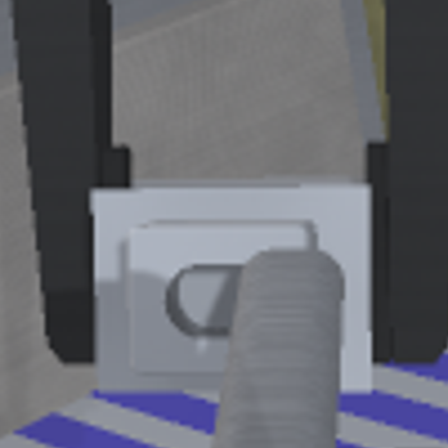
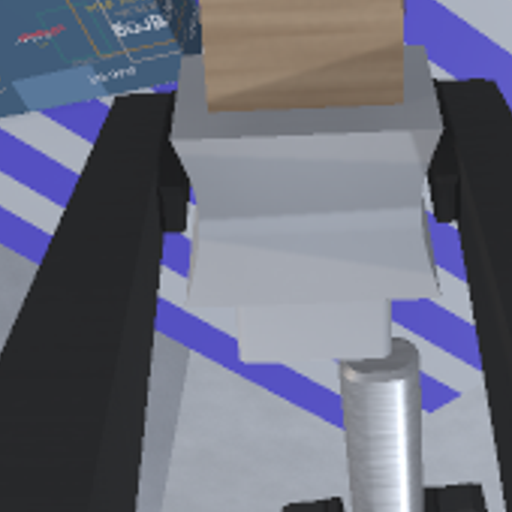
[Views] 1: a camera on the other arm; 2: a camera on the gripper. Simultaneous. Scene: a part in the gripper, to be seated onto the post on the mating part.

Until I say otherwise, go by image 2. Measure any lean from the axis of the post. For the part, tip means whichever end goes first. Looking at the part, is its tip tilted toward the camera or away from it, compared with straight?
toward
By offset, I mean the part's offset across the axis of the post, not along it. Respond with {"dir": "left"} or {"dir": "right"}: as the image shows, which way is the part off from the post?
{"dir": "left"}
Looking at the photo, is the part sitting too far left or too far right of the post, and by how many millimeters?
Too far left, 6 mm
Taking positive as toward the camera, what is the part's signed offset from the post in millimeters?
-3 mm
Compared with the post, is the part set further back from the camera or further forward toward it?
Further back
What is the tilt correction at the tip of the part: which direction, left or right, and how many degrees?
Right, 3.2°
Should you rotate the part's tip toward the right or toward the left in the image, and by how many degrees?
Toward the right, 3.2°
